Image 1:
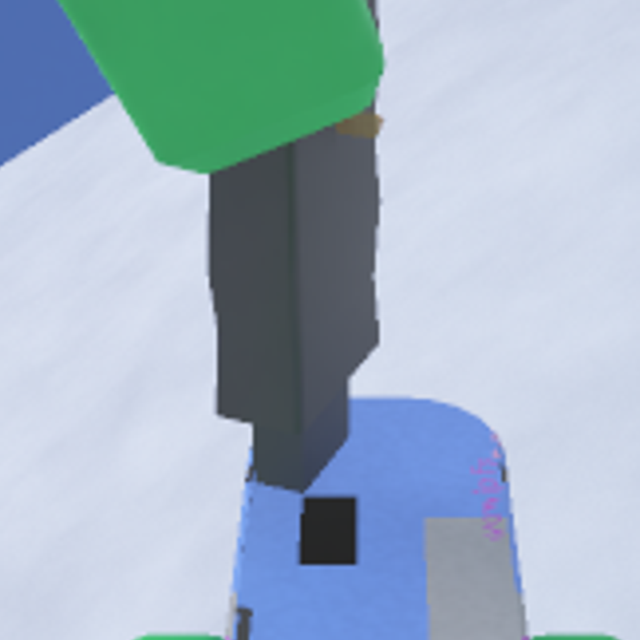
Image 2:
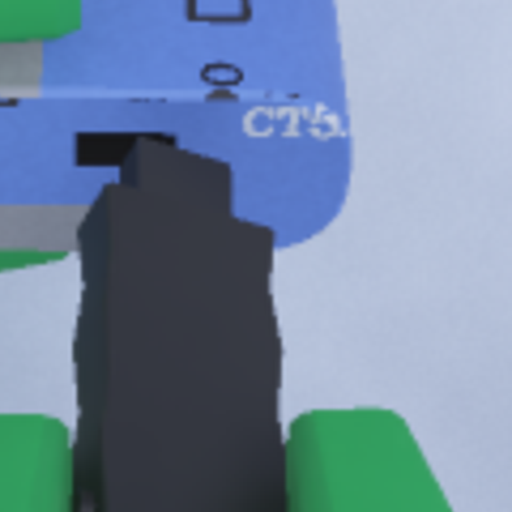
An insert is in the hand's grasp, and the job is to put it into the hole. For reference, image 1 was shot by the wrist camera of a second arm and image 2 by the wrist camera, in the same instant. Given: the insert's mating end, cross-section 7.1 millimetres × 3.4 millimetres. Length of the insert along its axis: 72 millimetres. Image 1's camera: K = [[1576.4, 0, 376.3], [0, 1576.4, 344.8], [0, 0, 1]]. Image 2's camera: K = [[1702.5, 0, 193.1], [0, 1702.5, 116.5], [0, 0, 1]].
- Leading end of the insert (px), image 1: (303, 460)
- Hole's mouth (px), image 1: (328, 530)
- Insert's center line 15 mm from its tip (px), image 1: (297, 249)
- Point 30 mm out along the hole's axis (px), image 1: (320, 75)
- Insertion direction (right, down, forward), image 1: [0.00, 0.87, 0.49]
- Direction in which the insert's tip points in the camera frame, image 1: [0.00, 0.87, 0.49]
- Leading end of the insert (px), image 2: (175, 164)
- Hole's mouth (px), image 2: (125, 150)
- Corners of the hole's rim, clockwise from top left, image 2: (74, 132), (177, 133), (175, 168), (75, 166)
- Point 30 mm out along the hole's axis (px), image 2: (121, 511)
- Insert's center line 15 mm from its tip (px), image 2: (177, 333)
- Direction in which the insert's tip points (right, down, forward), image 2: [-0.02, -0.71, 0.70]
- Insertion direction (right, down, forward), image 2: [-0.02, -0.71, 0.70]
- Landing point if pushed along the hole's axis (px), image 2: (174, 134)
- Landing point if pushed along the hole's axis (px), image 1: (304, 498)

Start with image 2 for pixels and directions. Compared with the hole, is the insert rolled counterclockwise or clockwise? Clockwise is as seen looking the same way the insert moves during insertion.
Clockwise

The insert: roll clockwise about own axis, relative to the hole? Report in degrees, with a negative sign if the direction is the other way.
+23

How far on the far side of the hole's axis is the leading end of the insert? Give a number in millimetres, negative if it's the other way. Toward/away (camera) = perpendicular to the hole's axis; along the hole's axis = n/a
-2

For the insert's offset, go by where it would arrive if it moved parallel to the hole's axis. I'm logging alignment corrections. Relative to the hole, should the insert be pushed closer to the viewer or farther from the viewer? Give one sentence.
It should be pushed farther from the viewer.
